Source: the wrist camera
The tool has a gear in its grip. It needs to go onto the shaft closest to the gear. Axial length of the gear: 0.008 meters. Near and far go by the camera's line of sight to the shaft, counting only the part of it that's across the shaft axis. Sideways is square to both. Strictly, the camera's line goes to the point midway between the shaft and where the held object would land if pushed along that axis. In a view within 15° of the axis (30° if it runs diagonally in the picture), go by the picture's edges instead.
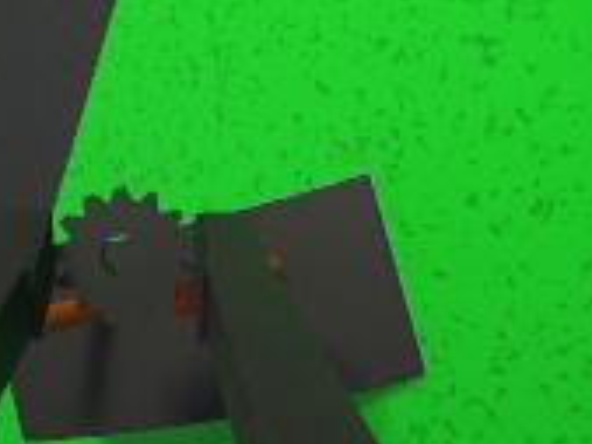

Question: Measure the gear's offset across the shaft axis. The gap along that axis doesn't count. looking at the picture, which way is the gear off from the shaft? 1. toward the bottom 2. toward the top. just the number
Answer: 2

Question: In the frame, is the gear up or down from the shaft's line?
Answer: It's up from the line in the frame.

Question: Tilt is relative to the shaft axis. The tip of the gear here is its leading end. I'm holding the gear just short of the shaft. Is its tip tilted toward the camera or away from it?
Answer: Away from the camera.

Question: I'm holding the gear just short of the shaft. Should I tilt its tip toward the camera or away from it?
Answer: Toward the camera.

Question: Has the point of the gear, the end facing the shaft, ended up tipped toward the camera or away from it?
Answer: Away from it

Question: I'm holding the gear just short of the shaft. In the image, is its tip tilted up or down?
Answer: Up

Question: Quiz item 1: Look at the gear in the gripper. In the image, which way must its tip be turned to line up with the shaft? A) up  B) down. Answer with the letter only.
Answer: B

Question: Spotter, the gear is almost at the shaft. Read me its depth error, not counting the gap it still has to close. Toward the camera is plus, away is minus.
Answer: -1.1 mm

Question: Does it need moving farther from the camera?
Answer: No.

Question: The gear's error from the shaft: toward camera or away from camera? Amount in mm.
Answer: Away from camera, 1.1 mm.
